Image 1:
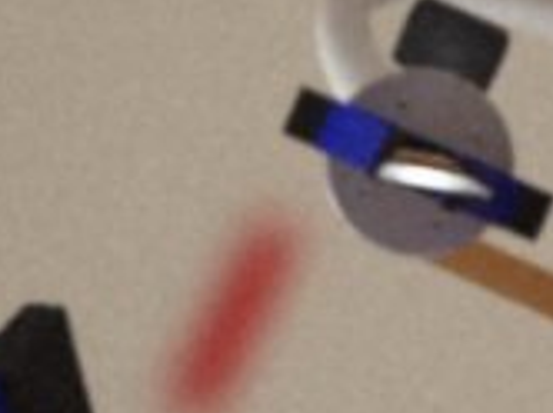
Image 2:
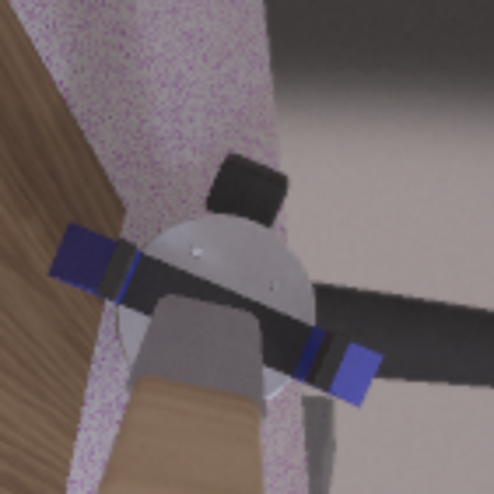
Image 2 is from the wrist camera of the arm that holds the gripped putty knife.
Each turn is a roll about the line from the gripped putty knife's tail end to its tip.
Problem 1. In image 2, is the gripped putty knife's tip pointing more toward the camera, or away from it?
away
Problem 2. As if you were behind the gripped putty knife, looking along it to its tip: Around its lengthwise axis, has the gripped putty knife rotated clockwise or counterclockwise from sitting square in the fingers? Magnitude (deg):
13° clockwise
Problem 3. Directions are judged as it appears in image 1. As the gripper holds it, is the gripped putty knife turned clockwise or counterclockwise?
counterclockwise
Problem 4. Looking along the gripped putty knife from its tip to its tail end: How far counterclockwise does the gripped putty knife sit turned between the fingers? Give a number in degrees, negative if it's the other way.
13
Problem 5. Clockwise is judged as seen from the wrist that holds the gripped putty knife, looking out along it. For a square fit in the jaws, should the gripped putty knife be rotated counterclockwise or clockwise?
counterclockwise
